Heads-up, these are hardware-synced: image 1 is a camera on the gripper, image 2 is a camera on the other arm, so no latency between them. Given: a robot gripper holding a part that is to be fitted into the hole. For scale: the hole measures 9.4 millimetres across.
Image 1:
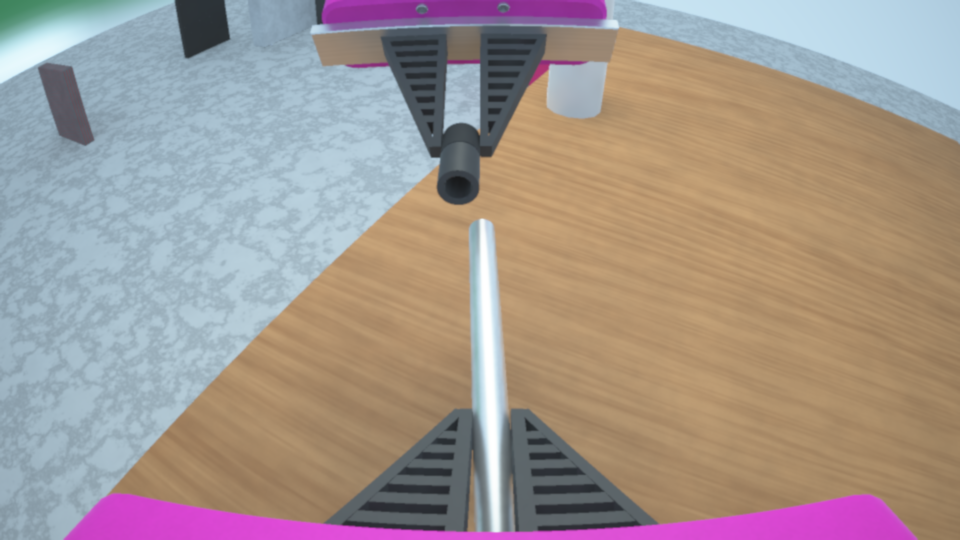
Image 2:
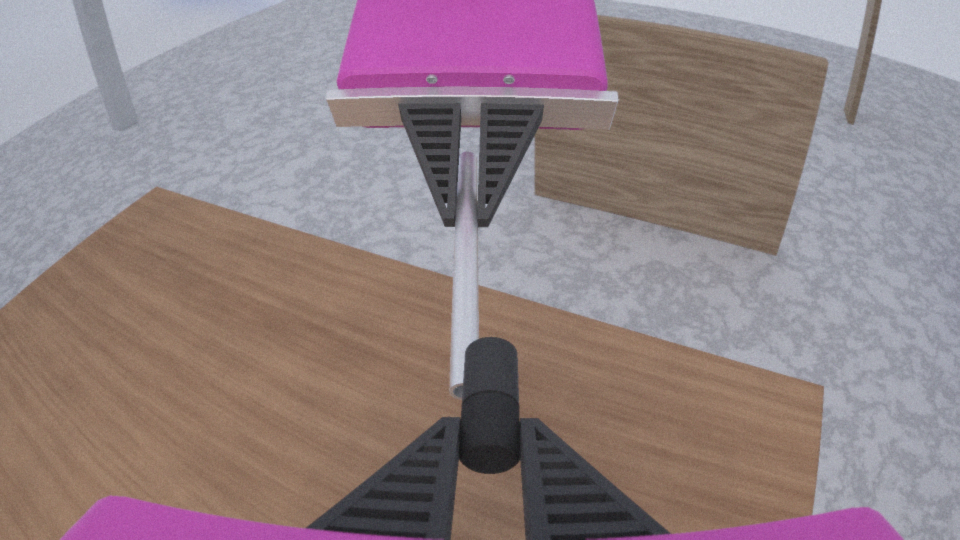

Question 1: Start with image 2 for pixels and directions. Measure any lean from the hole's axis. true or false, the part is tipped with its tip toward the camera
false

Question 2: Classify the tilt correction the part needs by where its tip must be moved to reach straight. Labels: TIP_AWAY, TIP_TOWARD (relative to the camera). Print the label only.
TIP_TOWARD

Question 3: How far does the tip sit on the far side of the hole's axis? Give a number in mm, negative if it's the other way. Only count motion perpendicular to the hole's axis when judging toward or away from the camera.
17.6

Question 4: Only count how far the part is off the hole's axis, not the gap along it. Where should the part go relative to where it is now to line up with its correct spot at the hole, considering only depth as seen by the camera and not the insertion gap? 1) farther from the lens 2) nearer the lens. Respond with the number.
2

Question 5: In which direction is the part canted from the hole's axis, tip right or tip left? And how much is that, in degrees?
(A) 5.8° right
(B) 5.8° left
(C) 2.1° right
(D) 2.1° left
C

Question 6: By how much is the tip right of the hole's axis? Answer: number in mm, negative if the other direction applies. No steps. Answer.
-7.3

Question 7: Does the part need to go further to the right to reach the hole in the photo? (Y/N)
Y
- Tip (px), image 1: (481, 229)
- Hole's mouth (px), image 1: (458, 188)
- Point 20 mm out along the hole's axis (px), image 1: (455, 225)
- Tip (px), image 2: (464, 391)
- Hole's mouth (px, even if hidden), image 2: (491, 355)
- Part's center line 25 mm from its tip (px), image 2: (465, 329)
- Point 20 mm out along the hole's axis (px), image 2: (491, 307)
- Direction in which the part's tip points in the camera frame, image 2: [0.01, 0.68, -0.73]
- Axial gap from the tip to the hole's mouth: 1.3 mm
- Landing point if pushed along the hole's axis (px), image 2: (464, 395)
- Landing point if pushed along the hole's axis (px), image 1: (481, 227)

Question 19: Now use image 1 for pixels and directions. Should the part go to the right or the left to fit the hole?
It should go to the left.

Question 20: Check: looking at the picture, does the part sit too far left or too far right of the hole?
Too far right
